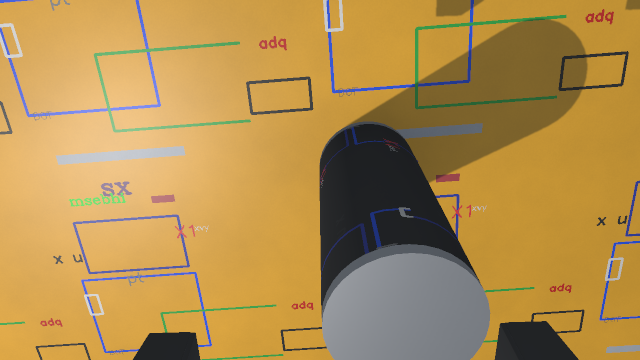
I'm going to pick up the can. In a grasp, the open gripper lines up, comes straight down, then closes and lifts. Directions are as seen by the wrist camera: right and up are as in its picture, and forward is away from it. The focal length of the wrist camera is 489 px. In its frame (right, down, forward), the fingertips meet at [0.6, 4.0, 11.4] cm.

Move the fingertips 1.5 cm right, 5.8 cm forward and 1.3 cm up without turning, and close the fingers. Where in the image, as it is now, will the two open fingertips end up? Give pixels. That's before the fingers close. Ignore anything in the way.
[282, 257] and [478, 251]

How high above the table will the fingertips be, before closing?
11.0 cm

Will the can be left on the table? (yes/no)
no
